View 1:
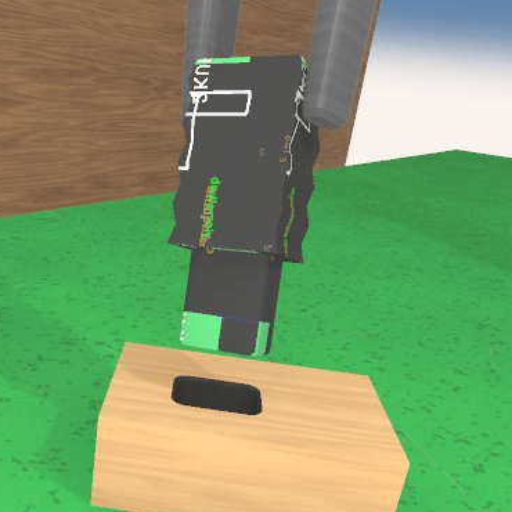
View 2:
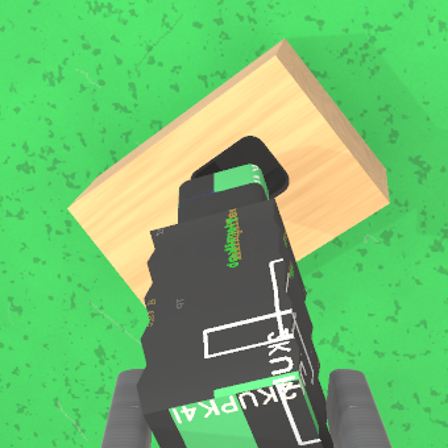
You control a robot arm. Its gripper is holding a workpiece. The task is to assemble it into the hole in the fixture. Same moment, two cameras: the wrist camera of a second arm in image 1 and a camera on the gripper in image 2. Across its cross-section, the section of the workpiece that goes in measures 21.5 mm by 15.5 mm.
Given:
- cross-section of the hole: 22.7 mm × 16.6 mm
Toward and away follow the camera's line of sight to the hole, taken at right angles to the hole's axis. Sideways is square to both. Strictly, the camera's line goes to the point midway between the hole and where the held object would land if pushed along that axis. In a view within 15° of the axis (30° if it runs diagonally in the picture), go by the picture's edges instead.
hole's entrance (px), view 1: (216, 394)
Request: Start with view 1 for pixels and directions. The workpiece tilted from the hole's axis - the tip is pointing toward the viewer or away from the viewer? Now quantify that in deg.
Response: toward, 18 degrees
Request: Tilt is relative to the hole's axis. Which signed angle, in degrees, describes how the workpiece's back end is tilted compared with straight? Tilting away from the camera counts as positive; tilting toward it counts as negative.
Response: +18°
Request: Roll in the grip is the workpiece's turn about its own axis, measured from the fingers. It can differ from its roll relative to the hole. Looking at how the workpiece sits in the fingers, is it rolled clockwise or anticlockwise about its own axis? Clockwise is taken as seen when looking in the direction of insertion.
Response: anticlockwise
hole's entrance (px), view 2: (238, 181)
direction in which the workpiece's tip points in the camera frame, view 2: [0.00, -0.44, 0.90]
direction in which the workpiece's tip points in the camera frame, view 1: [-0.13, 0.99, 0.07]
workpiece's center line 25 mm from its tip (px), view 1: (237, 255)
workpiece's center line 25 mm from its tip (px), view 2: (229, 261)
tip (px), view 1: (224, 349)
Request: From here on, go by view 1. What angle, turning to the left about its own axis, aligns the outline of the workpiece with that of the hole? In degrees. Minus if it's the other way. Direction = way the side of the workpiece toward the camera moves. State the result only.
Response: -22
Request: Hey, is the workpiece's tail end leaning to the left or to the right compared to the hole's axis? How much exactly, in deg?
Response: left, 1 degree
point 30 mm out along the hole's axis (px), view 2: (219, 226)
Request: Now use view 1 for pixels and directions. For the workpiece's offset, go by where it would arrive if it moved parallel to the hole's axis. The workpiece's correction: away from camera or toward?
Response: Away from the camera.
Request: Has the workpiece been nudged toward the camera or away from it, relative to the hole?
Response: Toward it
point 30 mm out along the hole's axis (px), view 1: (233, 291)
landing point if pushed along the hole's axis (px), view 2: (234, 175)
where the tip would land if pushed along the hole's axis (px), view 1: (216, 397)
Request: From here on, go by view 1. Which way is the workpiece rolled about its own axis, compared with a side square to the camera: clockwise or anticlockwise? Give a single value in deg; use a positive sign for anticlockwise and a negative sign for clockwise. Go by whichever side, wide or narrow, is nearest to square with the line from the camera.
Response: -19
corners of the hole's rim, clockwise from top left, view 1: (177, 375), (256, 386), (259, 414), (174, 402)
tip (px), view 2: (225, 195)
